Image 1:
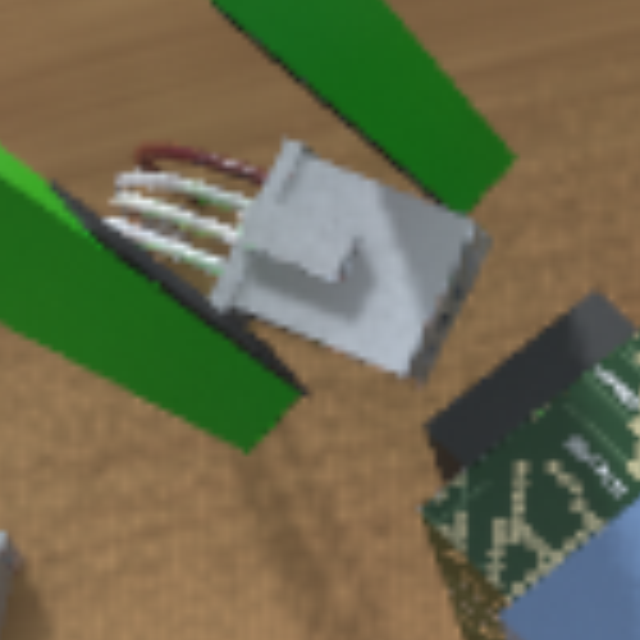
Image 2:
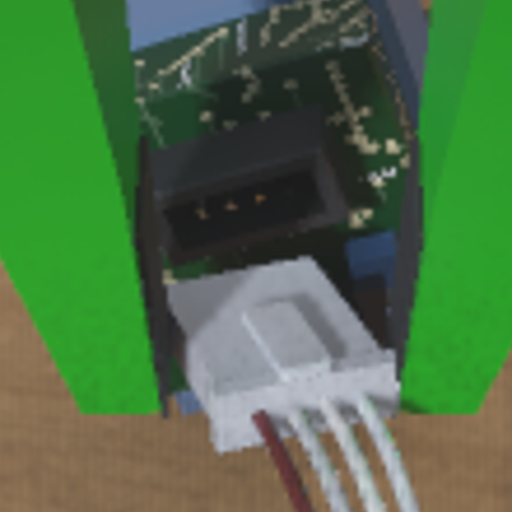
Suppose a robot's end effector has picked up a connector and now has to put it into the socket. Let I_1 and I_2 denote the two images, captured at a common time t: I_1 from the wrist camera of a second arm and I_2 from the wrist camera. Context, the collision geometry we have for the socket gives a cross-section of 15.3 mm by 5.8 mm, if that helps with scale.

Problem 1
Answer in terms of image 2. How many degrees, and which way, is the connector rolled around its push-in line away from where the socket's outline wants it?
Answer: 19° clockwise.
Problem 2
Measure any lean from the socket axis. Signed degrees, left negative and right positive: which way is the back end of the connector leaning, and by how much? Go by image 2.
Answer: +19°
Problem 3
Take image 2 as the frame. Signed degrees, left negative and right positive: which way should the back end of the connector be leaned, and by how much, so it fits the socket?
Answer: -19°
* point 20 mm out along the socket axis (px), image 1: (373, 248)
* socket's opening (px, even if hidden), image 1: (515, 383)
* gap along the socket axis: 11 mm
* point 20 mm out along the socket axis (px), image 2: (242, 331)
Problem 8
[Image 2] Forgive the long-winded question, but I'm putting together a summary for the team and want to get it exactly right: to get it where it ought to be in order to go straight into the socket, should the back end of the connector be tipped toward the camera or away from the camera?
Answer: Away
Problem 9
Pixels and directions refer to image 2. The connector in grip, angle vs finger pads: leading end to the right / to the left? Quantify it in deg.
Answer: left, 19°
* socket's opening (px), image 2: (244, 210)
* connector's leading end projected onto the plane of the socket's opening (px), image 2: (236, 228)
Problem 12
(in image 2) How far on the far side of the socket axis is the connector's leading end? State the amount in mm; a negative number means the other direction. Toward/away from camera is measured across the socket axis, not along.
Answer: 2
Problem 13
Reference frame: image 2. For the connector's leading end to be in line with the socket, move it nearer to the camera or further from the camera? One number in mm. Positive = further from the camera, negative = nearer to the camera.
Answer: -2
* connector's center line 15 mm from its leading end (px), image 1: (309, 249)
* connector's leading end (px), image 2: (234, 293)
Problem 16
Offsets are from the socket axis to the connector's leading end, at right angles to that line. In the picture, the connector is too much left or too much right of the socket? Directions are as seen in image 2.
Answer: Too much left
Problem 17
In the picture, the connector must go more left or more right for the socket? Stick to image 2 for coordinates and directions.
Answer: More right
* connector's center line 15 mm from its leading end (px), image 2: (287, 372)
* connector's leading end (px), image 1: (450, 306)
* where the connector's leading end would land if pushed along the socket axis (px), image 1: (531, 383)
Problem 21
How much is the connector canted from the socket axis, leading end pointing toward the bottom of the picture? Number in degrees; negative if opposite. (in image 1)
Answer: -19
